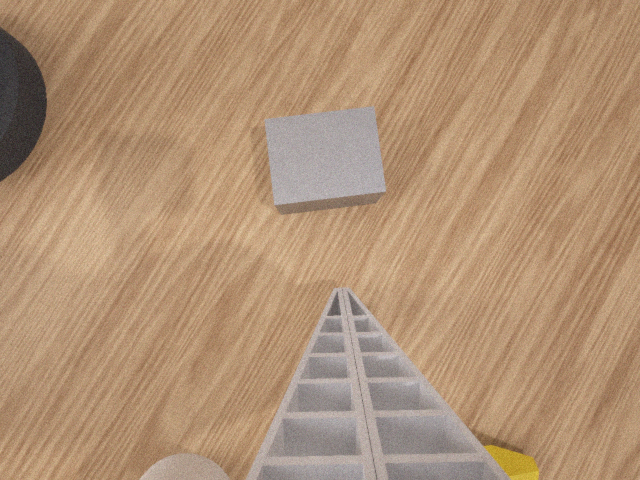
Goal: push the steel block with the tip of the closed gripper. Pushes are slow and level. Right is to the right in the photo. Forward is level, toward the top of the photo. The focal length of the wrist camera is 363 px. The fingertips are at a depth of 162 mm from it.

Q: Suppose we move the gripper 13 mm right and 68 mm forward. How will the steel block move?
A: It slides, and turns counterclockwise by about 45° (seen from above).

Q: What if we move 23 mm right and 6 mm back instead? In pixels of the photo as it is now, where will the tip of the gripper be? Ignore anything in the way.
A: (394, 315)
